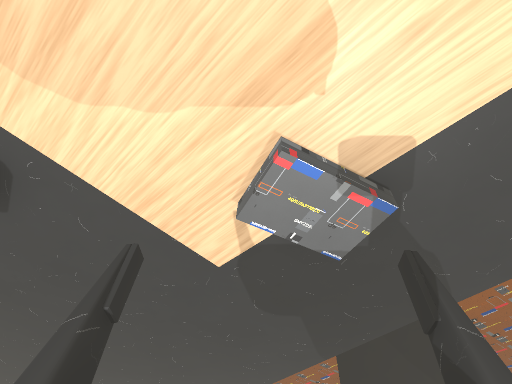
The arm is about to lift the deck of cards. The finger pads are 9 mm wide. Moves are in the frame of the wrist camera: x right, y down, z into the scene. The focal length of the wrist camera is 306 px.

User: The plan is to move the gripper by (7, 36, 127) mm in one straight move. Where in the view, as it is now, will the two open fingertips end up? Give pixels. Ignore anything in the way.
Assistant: (210, 265) and (332, 268)

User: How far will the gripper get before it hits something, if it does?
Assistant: All the way
